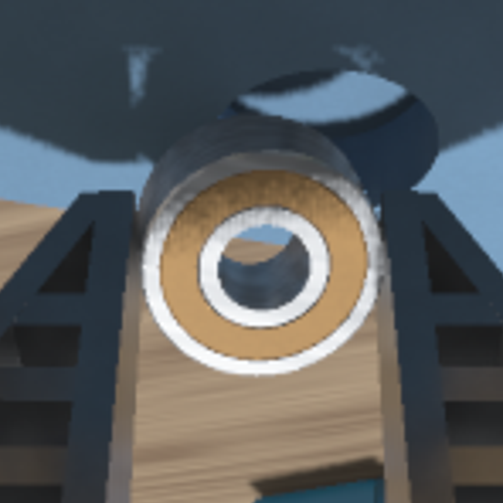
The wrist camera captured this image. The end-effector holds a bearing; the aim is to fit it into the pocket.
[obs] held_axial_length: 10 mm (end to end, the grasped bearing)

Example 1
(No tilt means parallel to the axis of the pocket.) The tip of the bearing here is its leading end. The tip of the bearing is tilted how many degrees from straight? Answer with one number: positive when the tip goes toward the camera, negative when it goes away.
-31°
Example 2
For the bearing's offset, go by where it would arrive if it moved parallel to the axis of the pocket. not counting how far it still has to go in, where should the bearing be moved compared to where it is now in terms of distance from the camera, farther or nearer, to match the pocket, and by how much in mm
nearer, 1.7 mm
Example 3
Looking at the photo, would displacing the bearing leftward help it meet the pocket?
No
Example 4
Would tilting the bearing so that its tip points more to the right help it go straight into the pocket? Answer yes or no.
yes
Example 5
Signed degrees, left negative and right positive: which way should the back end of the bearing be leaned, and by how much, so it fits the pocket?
-7°
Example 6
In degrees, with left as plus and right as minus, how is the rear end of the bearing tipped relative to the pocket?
-7°
